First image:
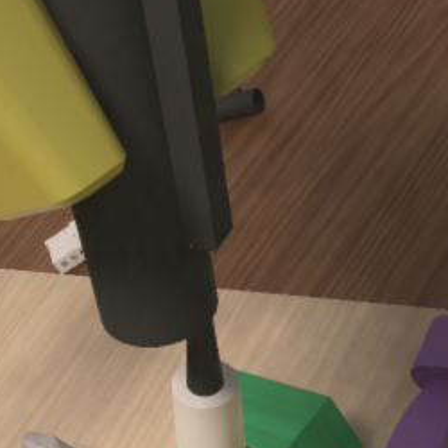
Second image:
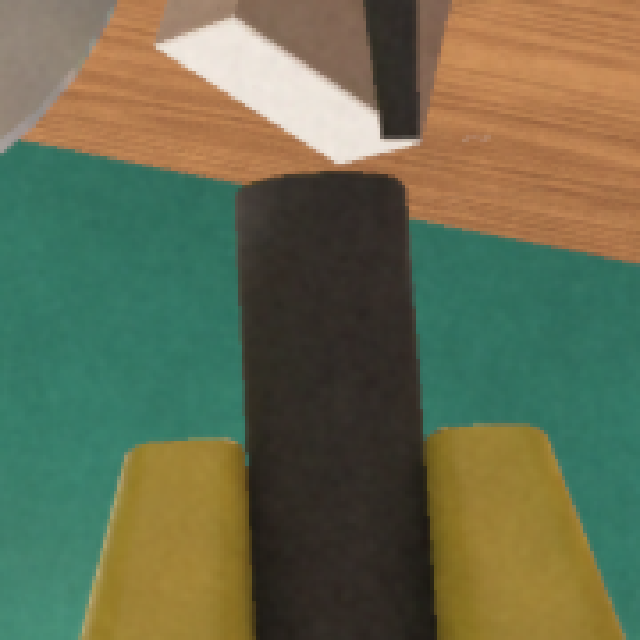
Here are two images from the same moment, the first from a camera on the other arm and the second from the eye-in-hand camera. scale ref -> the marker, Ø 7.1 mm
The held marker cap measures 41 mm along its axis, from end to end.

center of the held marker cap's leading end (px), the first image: (159, 310)
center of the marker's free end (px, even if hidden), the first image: (197, 300)
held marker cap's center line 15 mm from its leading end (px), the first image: (126, 155)
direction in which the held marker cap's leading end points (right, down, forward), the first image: [0.17, 0.75, 0.63]
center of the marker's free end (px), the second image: (400, 138)
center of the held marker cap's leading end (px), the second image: (319, 187)
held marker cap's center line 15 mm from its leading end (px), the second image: (335, 453)
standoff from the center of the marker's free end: 2.6 mm
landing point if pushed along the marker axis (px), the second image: (317, 143)
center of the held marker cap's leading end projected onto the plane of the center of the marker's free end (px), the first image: (162, 332)
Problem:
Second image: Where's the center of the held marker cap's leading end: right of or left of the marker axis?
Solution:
left
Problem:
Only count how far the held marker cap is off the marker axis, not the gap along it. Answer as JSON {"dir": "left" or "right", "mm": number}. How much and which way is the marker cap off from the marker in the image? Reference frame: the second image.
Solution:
{"dir": "left", "mm": 4.8}
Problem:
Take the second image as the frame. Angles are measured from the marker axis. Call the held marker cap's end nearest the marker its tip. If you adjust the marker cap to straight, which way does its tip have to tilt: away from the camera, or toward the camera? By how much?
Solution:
Toward the camera, 5 degrees
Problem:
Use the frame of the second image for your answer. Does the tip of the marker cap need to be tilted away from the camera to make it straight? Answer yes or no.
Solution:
no
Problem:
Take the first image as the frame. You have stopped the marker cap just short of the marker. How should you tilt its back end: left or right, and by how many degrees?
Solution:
Right, 4°
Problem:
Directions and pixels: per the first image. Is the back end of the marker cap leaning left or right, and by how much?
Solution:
Left, 4°
